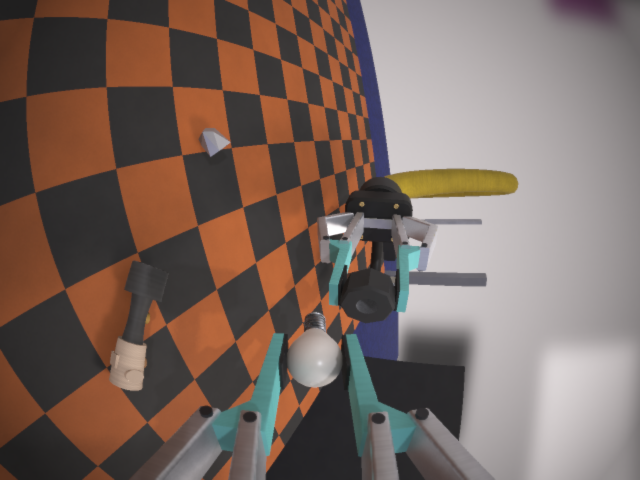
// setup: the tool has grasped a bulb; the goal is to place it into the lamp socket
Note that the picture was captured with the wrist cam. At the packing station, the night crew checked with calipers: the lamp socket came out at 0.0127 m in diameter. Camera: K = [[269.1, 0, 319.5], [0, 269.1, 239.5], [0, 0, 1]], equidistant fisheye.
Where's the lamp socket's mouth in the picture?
[367, 306]

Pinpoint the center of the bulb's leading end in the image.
[315, 318]

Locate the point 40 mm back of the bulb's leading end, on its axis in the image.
[314, 381]

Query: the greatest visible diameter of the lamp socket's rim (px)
22 px

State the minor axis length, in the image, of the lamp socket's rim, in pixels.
15 px

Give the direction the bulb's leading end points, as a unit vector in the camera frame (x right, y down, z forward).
[-0.01, -0.52, 0.85]

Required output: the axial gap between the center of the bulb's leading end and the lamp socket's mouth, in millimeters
13.0 mm

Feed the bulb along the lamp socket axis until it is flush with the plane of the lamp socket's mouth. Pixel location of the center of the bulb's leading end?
[320, 302]

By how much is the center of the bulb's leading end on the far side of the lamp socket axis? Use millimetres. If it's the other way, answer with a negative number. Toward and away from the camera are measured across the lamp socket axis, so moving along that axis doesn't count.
5.2

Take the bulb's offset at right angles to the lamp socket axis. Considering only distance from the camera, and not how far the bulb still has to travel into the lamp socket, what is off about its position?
It is too far from the camera

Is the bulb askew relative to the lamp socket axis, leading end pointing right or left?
left

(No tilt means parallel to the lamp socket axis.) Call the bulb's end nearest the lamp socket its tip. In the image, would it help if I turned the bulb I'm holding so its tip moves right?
Yes

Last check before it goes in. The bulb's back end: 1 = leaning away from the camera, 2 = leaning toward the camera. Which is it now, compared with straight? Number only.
2
